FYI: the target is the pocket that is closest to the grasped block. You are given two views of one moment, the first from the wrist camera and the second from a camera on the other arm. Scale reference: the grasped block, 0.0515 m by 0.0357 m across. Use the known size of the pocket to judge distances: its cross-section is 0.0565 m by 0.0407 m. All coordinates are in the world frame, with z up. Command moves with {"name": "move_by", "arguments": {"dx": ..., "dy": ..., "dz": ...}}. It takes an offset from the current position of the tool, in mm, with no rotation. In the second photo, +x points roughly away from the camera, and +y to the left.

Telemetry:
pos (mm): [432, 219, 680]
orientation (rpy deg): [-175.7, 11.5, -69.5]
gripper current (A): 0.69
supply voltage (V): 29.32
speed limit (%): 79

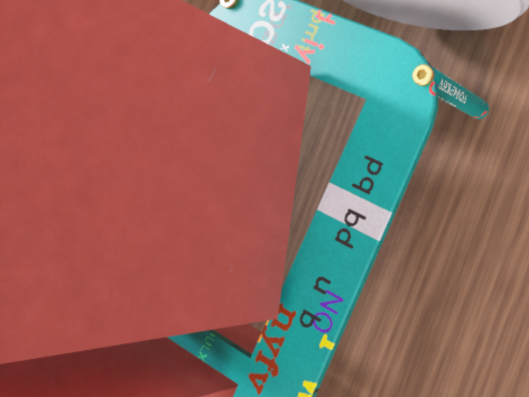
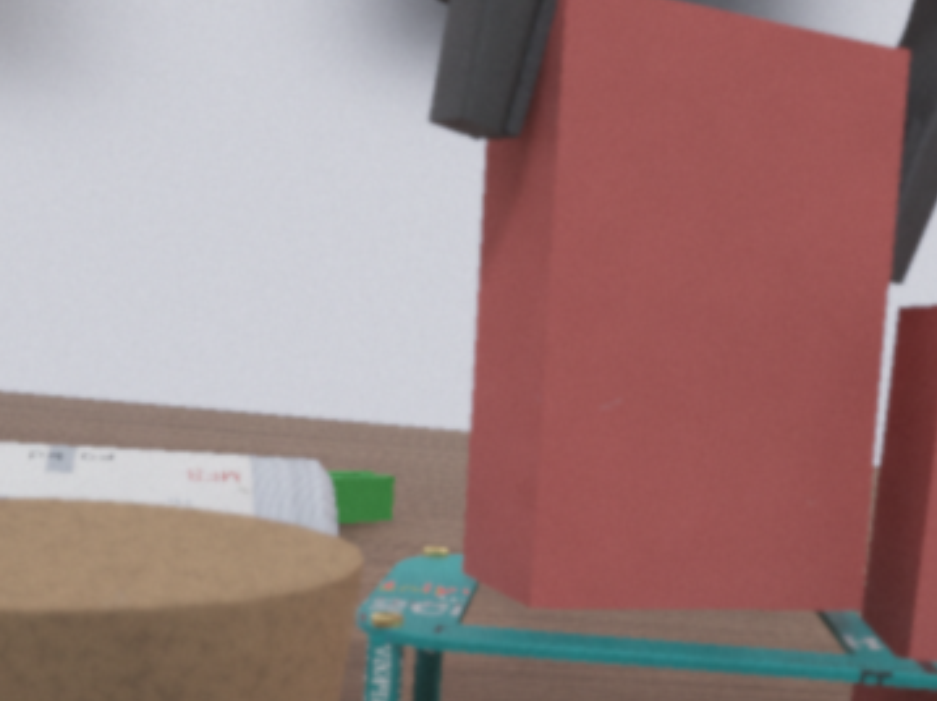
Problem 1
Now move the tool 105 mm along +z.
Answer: {"name": "move_by", "arguments": {"dx": 0, "dy": 0, "dz": 105}}
